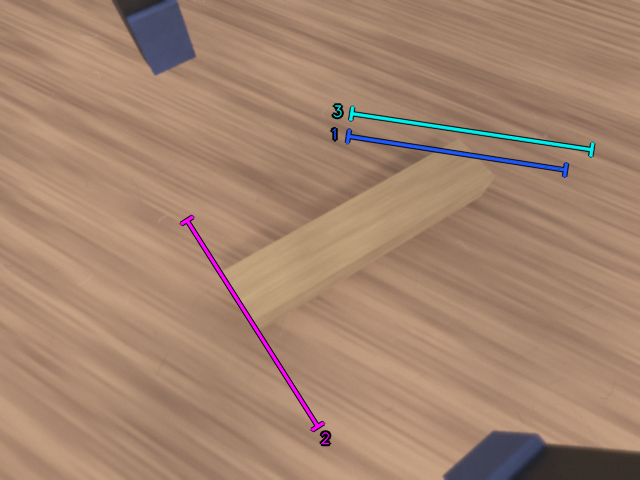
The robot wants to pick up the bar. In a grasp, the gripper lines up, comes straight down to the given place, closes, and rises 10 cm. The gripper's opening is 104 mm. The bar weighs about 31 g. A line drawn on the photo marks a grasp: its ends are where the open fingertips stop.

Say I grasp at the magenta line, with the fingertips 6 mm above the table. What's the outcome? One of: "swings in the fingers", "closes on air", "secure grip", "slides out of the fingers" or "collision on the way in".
secure grip
